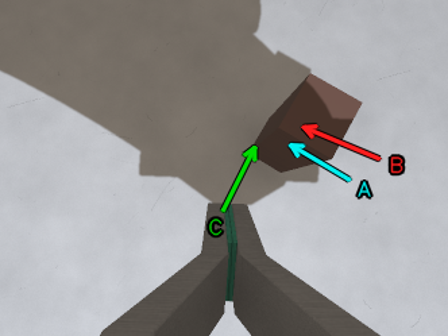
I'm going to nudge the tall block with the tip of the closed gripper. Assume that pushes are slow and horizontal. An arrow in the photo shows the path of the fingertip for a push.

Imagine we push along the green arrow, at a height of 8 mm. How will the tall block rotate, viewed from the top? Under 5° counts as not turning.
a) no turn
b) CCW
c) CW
c
